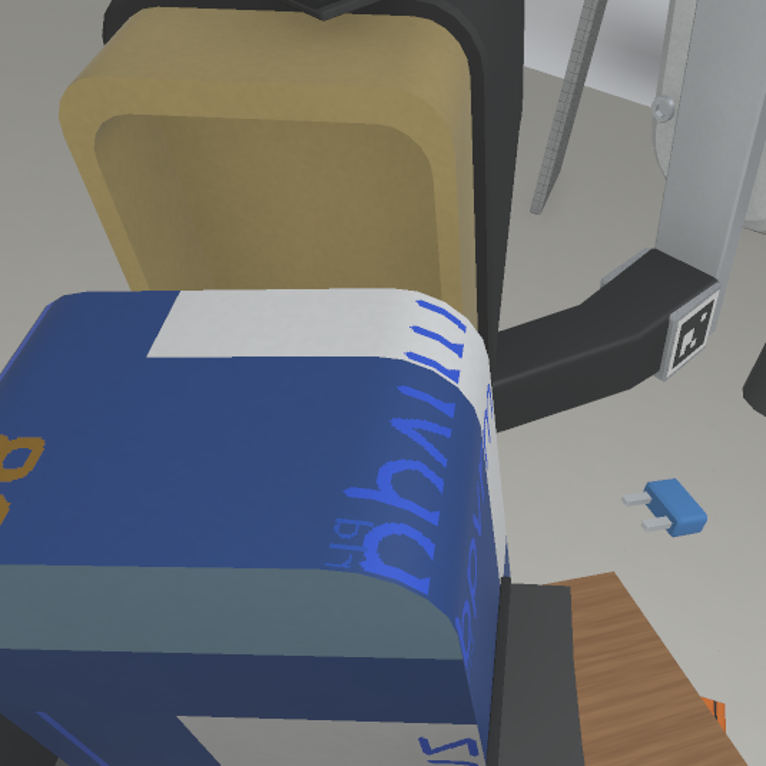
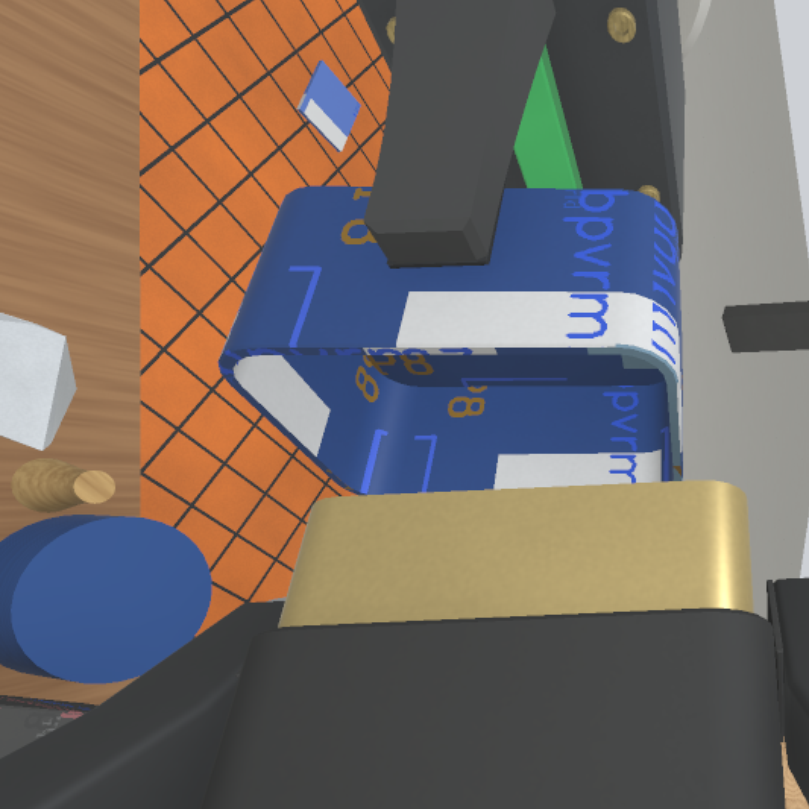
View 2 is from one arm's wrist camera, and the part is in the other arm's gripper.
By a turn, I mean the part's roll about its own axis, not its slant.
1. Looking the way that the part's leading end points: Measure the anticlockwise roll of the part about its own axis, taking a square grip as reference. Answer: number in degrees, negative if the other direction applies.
4
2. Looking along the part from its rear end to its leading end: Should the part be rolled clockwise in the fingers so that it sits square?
Yes
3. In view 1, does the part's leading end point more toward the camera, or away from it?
Away
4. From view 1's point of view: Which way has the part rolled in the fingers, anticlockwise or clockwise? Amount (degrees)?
4° anticlockwise
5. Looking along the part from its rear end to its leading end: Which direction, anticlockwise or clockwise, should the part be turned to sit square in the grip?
Clockwise
